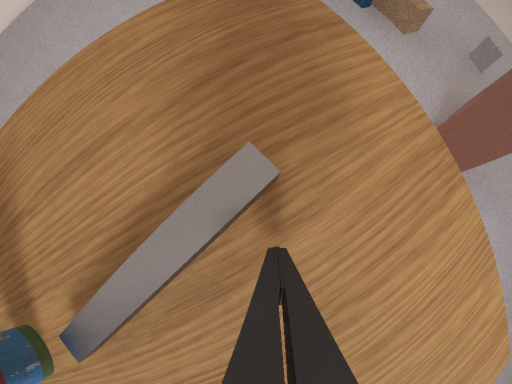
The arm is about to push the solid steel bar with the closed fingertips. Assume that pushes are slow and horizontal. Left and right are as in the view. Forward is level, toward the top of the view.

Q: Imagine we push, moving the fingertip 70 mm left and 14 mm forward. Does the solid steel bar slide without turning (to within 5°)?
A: No.

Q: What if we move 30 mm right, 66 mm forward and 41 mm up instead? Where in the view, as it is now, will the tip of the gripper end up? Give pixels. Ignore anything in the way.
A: (356, 86)
